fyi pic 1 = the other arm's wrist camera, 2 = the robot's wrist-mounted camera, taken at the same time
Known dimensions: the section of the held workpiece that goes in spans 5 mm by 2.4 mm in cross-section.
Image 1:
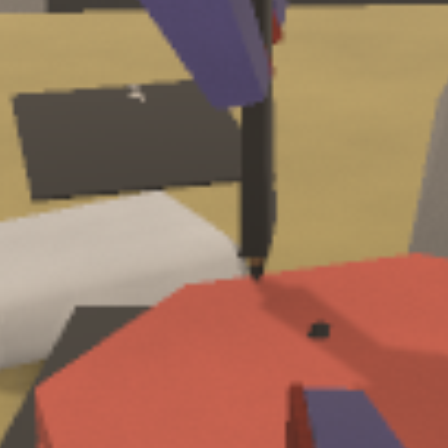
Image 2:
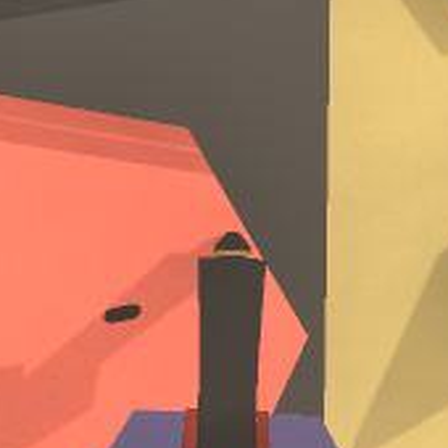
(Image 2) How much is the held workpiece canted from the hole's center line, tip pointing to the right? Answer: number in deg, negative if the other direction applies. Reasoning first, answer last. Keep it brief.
Tip at (233, 235)
30 mm back along its center line: (227, 403)
If it were straight, that would be at (314, 380)
The difference has a component of 88.2 px to the left
At about 8.68 px/mm, that's 88.2 / 8.68 = 10.2 mm
Its rear end leans asin(10.2 / 30) = 20° that way, so its tip points to the right
So: 20
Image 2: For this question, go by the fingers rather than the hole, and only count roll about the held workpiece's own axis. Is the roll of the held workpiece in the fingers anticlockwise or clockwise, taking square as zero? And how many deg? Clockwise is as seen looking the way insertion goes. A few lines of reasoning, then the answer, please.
Across its tip, its midline runs from (225, 234) to (241, 235)
Square in the fingers, that would run from (225, 234) to (241, 235)
So it's rolled about 0°
So: 0°
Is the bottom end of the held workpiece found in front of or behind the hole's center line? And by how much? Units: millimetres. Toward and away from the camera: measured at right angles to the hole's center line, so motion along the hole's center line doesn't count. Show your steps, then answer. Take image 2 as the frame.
Image 2: tip at (233, 235), hole at (122, 313)
Image 1: tip at (257, 276), hole at (319, 331)
Let g be the gap along the axis, d the offset away from image 2's camera, and s the offset to the right in image 2
s ≈ 17.9 mm
In image 2 it looks -4.2 mm out along the axis: 0.65 g + 0.75 d - 0.06 s = -4.2
In image 1 it looks -8.3 mm across the axis (right is positive): 0.98 d - 0.21 s = -8.3
Solving: g = 0.5 mm, d = -4.6 mm
So: 4.6 mm in front
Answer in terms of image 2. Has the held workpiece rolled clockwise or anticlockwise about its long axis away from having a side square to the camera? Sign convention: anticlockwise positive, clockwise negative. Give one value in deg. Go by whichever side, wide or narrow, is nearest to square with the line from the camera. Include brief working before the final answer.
Across its tip, its midline runs from (225, 234) to (241, 235)
Square to the camera, that would run from (225, 234) to (241, 235)
So it's rolled about 0°
So: 0
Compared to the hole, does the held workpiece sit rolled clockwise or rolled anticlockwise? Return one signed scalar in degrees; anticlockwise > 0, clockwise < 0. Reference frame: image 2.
-3
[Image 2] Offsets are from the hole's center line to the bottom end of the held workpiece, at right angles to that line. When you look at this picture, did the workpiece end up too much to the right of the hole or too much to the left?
right
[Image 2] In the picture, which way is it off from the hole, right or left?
right
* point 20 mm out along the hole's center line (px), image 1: (316, 177)
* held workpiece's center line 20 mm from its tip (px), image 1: (257, 158)
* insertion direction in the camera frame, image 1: [0.03, 0.98, 0.18]
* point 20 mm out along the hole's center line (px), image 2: (162, 412)
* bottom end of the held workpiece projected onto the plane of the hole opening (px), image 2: (232, 233)
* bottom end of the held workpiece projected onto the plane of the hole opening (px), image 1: (257, 280)
